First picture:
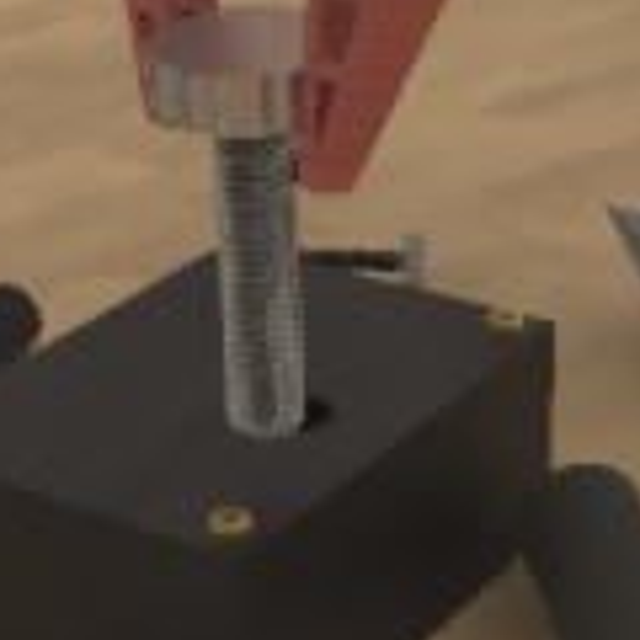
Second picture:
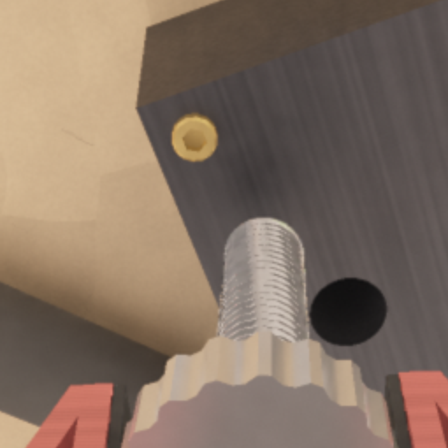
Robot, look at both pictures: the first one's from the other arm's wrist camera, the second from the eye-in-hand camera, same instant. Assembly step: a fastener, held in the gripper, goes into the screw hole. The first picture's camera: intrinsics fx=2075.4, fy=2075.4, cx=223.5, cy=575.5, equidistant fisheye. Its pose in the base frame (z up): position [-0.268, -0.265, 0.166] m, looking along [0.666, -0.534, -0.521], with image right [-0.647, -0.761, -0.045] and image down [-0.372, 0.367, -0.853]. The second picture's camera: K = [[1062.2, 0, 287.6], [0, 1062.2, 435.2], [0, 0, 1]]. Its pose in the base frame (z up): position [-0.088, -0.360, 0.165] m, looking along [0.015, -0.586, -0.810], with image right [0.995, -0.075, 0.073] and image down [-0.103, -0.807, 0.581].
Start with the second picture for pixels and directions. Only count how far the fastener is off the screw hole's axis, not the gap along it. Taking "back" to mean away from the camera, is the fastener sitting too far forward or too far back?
too far forward

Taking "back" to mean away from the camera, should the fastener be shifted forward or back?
back

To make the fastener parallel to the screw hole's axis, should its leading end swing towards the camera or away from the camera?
Towards
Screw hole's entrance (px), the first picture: [294, 413]
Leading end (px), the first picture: [266, 418]
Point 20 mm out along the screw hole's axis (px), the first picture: [289, 280]
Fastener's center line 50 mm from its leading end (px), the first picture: [248, 54]
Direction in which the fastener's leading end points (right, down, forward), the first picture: [0.05, 0.81, 0.59]
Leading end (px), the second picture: [264, 253]
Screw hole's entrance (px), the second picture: [348, 312]
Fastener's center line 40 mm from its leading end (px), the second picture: [261, 425]
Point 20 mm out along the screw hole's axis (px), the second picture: [367, 391]
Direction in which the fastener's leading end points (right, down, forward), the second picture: [-0.01, -0.54, 0.84]
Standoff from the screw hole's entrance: 8.4 mm
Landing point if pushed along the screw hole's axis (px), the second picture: [260, 225]
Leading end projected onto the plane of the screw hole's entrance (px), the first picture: [268, 475]
